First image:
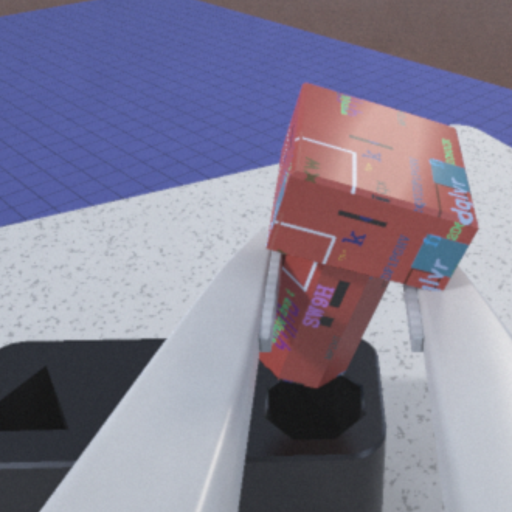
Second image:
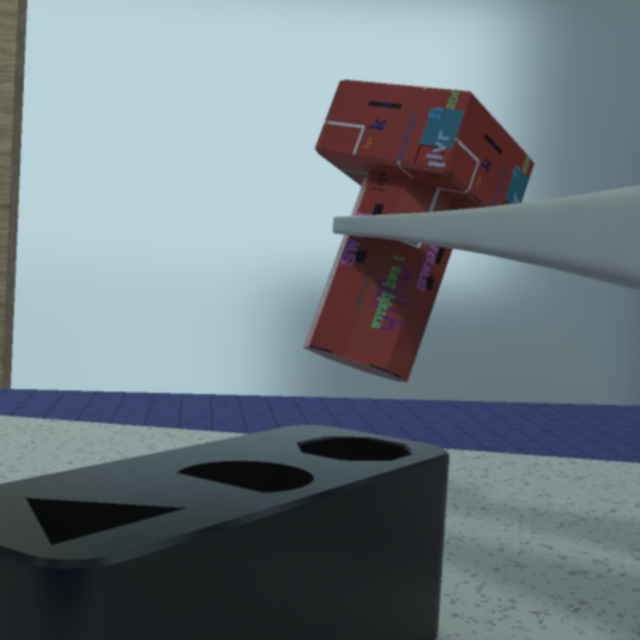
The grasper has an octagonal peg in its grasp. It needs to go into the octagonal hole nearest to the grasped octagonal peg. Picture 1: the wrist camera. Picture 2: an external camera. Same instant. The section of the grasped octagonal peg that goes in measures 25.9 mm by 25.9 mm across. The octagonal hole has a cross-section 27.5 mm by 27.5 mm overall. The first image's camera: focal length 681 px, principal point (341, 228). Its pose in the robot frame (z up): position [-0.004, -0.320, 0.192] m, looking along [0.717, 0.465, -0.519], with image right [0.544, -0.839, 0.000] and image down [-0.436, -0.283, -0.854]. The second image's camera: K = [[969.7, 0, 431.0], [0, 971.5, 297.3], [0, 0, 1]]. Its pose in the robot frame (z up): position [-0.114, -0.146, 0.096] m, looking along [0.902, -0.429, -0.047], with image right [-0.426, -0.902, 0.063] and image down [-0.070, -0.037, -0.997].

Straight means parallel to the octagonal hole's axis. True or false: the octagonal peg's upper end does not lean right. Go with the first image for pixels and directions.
false
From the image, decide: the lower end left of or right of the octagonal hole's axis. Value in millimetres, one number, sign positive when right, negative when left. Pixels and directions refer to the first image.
-3.5
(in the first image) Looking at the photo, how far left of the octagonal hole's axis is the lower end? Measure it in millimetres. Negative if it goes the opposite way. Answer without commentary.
3.5
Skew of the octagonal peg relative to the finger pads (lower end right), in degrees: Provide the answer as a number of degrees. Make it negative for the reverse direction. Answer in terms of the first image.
-18.0
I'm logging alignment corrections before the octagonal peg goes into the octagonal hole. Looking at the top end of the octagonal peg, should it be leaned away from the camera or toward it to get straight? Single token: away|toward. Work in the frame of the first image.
away
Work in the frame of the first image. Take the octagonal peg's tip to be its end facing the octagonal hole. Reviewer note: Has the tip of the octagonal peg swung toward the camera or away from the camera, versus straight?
The tip has swung 8.1° away from the camera.
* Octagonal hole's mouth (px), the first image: (314, 400)
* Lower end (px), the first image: (300, 346)
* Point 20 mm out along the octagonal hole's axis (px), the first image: (313, 348)
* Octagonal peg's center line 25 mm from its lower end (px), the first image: (327, 282)
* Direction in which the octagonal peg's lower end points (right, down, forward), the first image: [-0.31, 0.75, 0.59]
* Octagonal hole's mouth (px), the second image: (355, 448)
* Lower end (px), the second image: (354, 364)
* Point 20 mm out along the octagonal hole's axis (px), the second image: (360, 369)
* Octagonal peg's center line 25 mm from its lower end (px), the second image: (387, 270)
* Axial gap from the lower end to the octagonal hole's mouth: 21.4 mm
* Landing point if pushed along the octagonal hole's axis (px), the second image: (349, 450)
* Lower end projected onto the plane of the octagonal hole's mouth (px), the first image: (302, 402)
